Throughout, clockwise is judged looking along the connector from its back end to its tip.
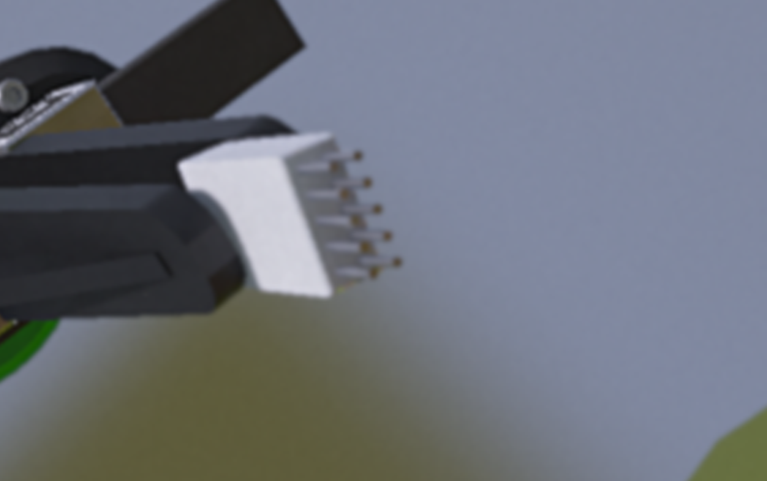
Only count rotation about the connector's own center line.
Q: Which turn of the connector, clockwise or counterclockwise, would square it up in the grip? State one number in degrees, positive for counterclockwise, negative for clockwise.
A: -13
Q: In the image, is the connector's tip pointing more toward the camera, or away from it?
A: toward
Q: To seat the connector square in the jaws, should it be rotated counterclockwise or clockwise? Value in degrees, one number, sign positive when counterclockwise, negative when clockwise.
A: -13
